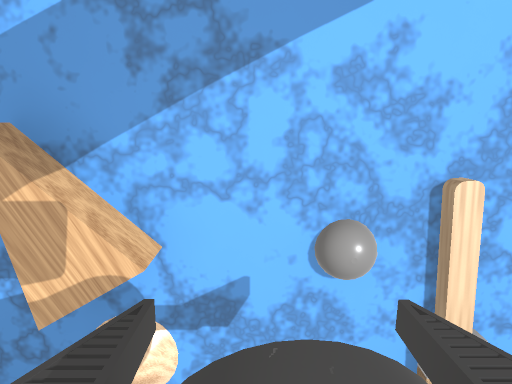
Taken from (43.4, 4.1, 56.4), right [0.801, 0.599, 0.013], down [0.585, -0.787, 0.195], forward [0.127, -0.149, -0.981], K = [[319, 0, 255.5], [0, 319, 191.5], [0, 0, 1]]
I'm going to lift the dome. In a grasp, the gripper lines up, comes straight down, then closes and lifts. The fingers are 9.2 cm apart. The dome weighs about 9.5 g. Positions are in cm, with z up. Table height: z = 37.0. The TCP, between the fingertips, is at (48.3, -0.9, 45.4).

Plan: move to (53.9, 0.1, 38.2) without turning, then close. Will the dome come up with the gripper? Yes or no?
No

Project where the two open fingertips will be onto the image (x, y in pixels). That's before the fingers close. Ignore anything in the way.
(275, 283) and (422, 284)
